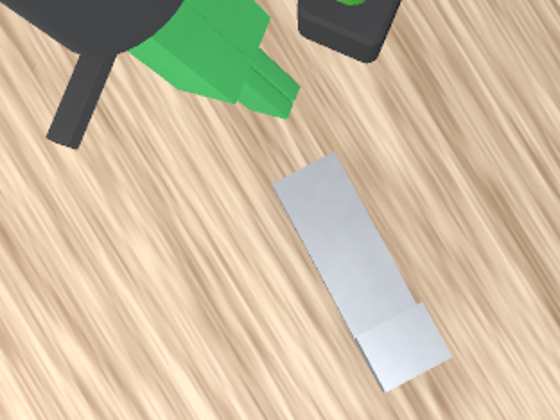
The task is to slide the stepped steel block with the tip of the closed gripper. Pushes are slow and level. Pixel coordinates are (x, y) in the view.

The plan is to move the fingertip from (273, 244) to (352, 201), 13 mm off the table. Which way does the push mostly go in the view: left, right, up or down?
right

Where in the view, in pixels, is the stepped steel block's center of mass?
(373, 297)

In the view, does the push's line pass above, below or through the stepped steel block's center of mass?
Above it

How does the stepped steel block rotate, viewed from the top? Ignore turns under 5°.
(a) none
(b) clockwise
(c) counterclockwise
b
